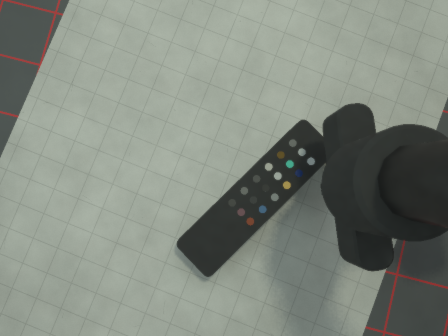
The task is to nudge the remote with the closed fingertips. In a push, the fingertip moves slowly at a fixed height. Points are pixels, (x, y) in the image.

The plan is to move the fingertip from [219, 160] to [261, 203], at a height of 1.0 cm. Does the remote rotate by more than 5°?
No
